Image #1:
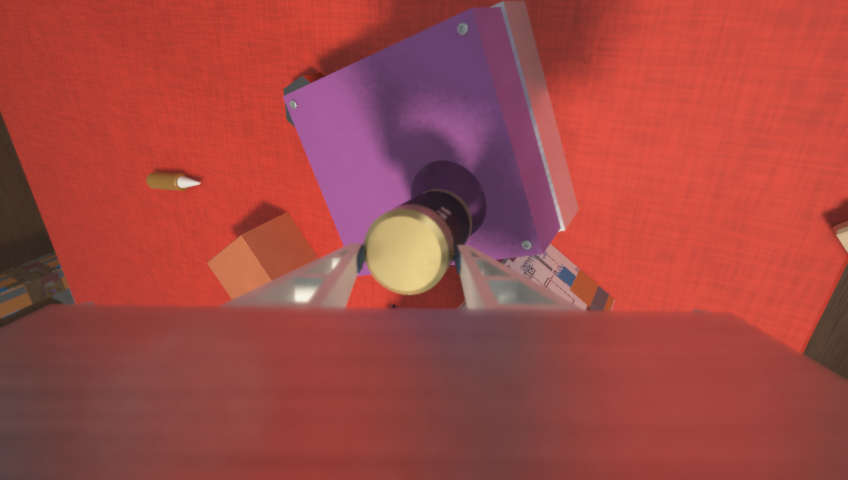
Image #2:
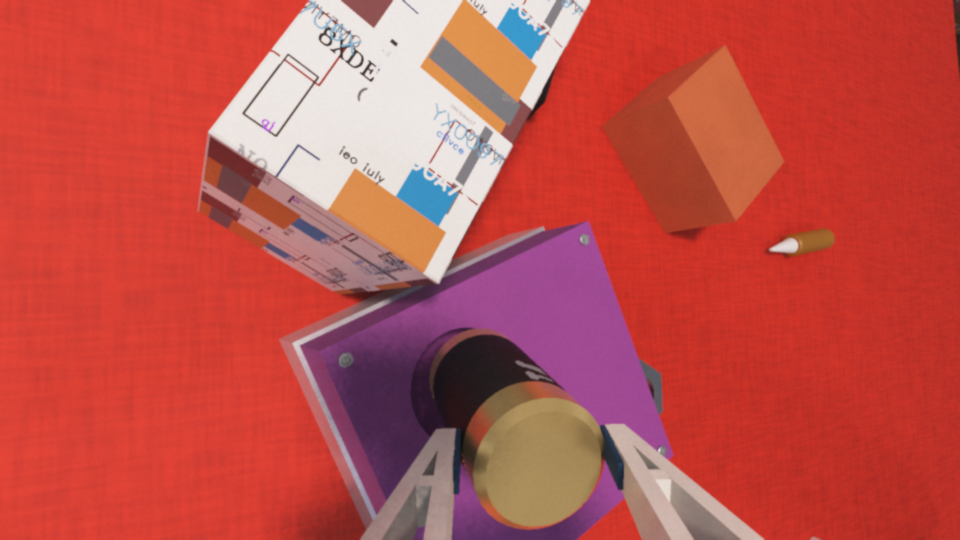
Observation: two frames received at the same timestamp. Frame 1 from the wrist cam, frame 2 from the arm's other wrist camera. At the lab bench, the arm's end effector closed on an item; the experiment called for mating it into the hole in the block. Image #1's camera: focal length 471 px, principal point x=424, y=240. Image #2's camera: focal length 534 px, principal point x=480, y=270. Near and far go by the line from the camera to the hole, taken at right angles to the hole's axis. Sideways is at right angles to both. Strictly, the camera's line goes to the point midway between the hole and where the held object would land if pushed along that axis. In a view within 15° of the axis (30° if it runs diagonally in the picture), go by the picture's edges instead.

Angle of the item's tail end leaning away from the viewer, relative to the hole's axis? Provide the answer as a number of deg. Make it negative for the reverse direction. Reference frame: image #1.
-19
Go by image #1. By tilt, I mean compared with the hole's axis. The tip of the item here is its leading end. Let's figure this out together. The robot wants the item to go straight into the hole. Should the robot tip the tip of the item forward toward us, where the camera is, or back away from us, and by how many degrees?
Forward toward us, 19 degrees.
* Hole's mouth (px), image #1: x=447, y=201
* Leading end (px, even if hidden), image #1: x=439, y=221
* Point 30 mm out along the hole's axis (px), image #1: x=413, y=226
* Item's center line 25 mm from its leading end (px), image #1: x=426, y=233
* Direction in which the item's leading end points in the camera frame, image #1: [0.24, -0.22, 0.94]
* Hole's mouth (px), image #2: x=465, y=386
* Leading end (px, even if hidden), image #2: x=475, y=373
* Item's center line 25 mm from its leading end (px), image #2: x=500, y=406
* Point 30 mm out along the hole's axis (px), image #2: x=516, y=400
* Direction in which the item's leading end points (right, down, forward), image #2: [-0.26, -0.16, 0.95]
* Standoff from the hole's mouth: 10.4 mm
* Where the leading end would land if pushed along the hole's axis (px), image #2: x=460, y=369
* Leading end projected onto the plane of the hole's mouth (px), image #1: x=450, y=213
